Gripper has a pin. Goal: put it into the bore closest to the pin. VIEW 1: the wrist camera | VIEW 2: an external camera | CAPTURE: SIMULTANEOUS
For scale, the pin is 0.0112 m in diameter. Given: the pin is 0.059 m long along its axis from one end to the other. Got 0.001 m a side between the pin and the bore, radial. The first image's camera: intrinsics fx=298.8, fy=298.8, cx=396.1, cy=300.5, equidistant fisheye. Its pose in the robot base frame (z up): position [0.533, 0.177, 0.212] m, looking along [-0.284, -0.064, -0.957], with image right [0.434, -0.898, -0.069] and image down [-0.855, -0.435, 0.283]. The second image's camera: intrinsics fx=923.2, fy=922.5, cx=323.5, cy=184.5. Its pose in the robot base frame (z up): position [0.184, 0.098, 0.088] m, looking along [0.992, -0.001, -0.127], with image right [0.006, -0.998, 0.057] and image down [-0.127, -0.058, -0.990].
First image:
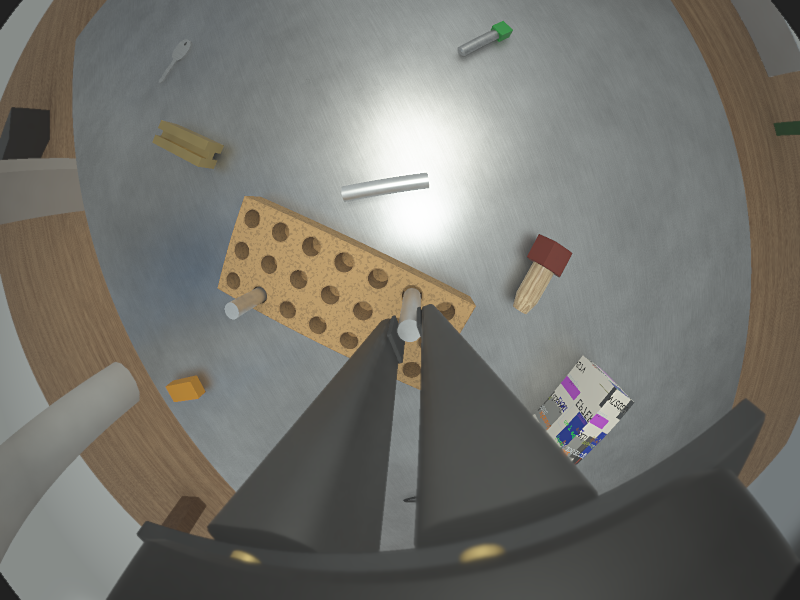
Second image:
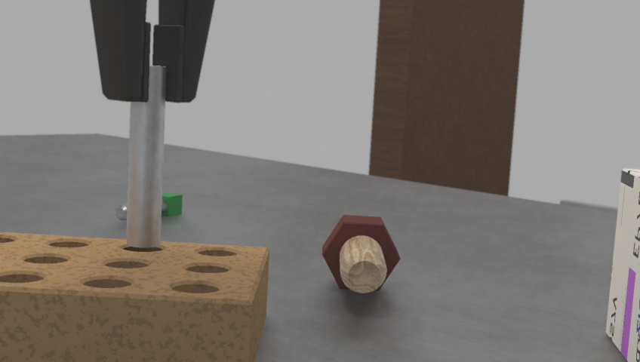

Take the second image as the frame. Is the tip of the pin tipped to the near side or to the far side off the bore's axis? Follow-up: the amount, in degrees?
0 degrees
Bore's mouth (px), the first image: x=412, y=295
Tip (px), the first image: x=412, y=296
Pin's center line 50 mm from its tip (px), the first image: x=410, y=323
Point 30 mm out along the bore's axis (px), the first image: x=411, y=310
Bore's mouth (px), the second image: x=143, y=247
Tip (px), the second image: x=143, y=244
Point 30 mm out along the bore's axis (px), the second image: x=146, y=157
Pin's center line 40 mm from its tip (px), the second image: x=147, y=124
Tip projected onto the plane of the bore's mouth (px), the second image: x=143, y=247
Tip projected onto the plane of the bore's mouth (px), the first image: x=412, y=296

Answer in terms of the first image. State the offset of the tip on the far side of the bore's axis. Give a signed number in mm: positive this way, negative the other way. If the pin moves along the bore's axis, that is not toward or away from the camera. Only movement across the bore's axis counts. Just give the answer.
0
